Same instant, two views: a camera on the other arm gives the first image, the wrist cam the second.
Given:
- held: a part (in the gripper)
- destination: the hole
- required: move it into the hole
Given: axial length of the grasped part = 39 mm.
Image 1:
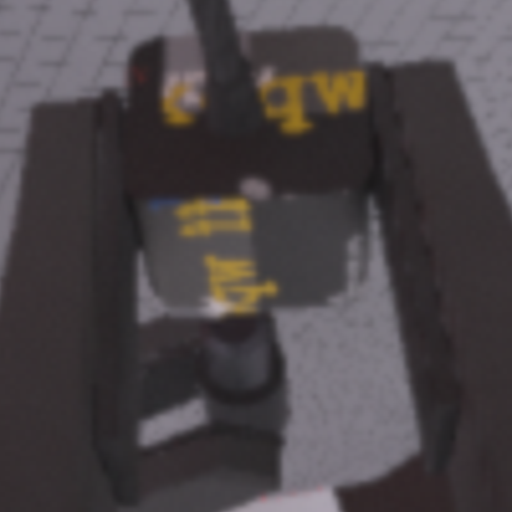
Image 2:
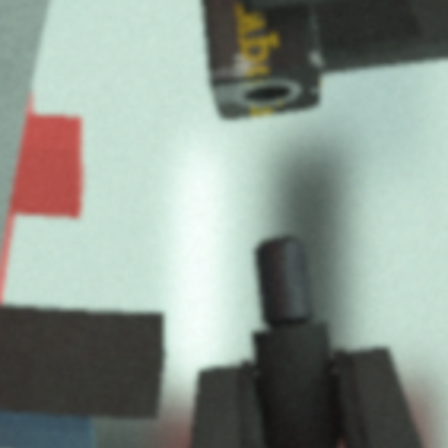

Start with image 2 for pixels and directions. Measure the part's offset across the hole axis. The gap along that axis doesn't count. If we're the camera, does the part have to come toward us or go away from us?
away from us
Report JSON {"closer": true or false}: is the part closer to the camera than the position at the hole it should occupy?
{"closer": true}
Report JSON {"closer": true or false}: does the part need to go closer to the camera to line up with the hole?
{"closer": false}
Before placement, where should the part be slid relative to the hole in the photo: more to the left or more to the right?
It should be slid more to the right.
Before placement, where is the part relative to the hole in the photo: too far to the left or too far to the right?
It's too far to the left.
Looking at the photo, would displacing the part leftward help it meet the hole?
No
